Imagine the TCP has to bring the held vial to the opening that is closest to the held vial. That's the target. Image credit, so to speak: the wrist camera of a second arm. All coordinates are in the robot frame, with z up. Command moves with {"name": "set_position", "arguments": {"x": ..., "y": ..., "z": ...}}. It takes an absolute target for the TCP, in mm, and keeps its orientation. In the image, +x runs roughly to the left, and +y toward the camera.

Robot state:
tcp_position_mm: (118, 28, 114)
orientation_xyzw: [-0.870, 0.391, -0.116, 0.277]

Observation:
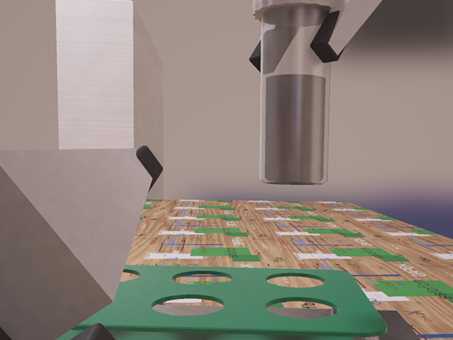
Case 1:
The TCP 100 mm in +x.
{"name": "set_position", "arguments": {"x": 218, "y": 28, "z": 114}}
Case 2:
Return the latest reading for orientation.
[-0.870, 0.391, -0.116, 0.277]
